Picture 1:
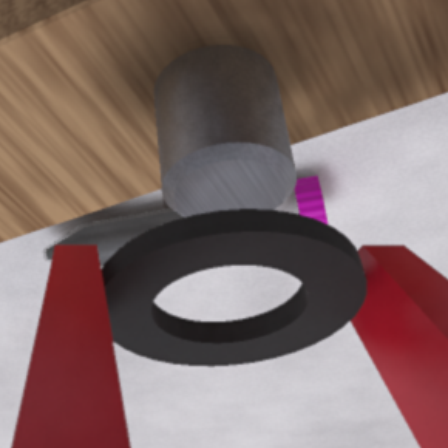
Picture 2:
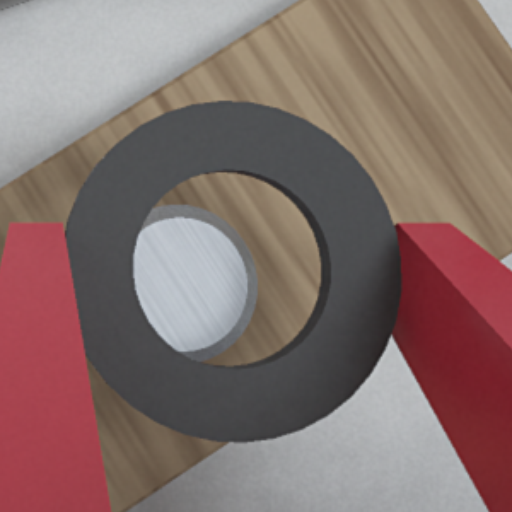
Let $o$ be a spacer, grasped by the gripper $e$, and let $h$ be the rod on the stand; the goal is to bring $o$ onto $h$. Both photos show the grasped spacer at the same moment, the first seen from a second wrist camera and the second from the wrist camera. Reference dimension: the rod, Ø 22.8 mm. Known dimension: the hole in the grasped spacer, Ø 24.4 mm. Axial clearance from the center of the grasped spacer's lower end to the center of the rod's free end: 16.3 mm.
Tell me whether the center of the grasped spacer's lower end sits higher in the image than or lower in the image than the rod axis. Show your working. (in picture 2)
Leading end at [225, 268], rod at [181, 284]
Gap along the axis ≈ 16.3 mm
Pushed straight on, it lands at [196, 267]
Its miss has a component of 16.5 px toward the top of the picture
Scale that way ≈ 7.11 px/mm
Offset = 16.5 / 7.11 = 2.3 mm
Final answer: higher
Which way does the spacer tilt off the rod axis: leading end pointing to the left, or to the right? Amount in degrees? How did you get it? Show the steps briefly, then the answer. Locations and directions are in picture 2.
Leading end at [225, 268]
10 mm back along its center line: [243, 268]
If it were straight, that would be at [245, 268]
The difference has a component of 2.1 px to the left
At about 8.41 px/mm, that's 2.1 / 8.41 = 0.2 mm
Its back end leans asin(0.2 / 10) = 1° that way, so its leading end points to the right
Final answer: right, 1°
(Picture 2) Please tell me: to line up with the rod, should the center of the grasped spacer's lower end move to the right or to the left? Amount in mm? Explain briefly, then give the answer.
Leading end at [225, 268], rod at [181, 284]
Gap along the axis ≈ 16.3 mm
Pushed straight on, it lands at [196, 267]
Its miss has a component of 15.5 px to the right
Scale that way ≈ 7.0 px/mm
Offset = 15.5 / 7.0 = 2.2 mm
Final answer: left, 2.2 mm
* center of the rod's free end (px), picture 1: [229, 194]
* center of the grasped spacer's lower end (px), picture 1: [225, 284]
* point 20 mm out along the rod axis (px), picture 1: [244, 297]
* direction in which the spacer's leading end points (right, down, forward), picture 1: [0.00, -0.78, 0.63]
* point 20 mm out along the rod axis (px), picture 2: [215, 287]
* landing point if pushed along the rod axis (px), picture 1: [214, 202]
